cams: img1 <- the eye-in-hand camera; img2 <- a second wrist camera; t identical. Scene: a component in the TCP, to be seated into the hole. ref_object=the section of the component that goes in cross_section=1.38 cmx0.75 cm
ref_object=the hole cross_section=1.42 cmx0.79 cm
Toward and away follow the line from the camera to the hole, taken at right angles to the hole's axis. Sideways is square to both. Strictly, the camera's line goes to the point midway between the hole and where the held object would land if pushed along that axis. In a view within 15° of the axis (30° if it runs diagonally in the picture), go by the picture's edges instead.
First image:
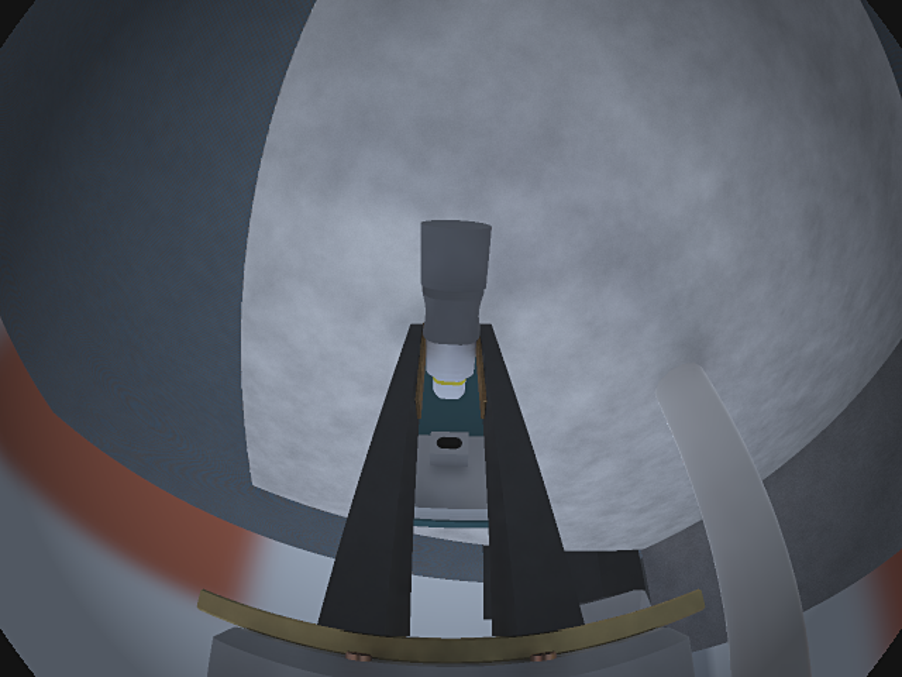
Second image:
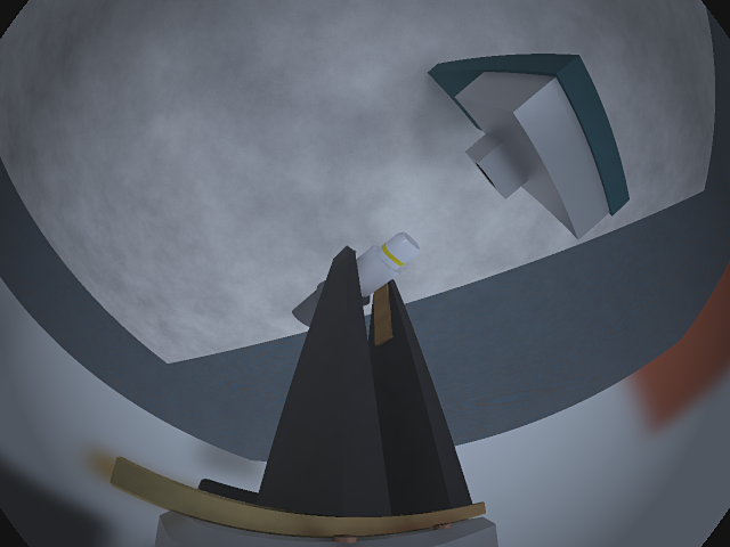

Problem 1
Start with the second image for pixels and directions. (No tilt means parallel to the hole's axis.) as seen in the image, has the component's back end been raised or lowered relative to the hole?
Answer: it's been raised.

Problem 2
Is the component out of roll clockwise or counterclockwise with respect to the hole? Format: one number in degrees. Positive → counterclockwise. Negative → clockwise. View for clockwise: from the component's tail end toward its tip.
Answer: -1

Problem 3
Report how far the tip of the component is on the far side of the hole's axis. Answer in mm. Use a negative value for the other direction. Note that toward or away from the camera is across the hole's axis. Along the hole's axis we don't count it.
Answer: -1.6

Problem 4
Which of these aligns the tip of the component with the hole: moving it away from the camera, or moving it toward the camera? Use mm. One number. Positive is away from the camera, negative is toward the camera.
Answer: 1.6
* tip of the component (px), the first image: (448, 394)
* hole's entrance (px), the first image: (449, 442)
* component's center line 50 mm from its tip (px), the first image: (453, 296)
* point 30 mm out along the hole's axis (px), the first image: (449, 409)
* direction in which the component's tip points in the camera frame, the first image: [-0.03, 0.80, 0.60]
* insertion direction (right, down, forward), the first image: [0.00, 0.78, 0.63]
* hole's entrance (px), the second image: (485, 175)
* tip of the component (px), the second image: (411, 240)
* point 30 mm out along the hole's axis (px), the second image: (433, 219)
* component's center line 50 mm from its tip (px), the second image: (337, 297)
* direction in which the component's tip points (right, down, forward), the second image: [0.70, -0.54, -0.48]
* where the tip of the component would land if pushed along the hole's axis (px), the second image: (487, 176)
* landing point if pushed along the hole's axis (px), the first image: (449, 445)

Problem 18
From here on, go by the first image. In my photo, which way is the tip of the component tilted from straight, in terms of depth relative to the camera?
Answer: Toward the camera

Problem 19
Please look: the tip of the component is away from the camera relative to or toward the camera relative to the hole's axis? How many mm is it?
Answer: toward, 1.9 mm
